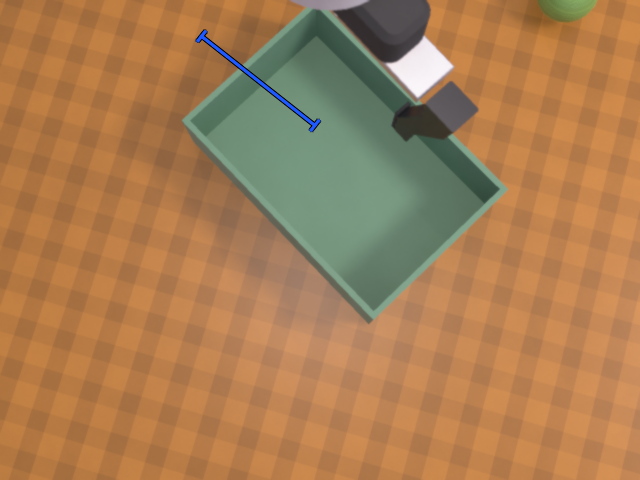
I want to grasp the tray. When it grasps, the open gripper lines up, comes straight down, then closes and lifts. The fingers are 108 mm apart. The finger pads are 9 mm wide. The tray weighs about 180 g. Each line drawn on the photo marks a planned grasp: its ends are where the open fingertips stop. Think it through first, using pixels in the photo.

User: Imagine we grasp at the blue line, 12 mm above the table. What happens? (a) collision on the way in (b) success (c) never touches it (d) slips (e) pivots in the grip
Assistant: Open fingertips: (201, 36) and (314, 125)
Way in: clear.
The fingers overlap it by 45 mm from their tips.
Width at the pads: 4 mm
Once gripped, the pads press on it head-on.
Weight: about 180 g
Center of mass: (342, 167), 91 mm horizontally from the middle of where it's gripped
The pads can hold that.
Answer: b
